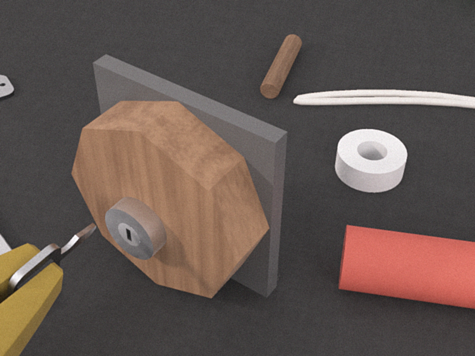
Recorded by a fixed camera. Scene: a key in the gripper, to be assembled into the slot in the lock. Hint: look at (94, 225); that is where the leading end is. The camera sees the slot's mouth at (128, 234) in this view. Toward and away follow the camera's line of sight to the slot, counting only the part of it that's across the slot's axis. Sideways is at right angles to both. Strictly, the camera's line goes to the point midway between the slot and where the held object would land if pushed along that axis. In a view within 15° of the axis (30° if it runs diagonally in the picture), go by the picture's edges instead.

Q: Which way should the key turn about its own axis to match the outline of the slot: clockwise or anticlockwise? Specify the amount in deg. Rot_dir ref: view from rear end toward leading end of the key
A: Unclear from this view: probably between 2° anticlockwise and 33° anticlockwise. A closer look or another angle would help.
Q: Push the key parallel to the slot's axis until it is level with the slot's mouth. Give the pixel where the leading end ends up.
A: (111, 210)
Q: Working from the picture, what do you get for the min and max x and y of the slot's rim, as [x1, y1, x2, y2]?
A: [125, 227, 131, 241]
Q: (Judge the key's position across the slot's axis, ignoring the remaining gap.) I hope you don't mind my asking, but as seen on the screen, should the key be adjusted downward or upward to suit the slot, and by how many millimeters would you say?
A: Downward, 13.1 mm
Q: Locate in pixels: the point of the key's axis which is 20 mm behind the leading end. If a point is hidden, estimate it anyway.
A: (60, 253)
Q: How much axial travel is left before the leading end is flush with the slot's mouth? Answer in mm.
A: 10.9 mm
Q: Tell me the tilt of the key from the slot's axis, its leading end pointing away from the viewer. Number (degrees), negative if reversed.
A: 0
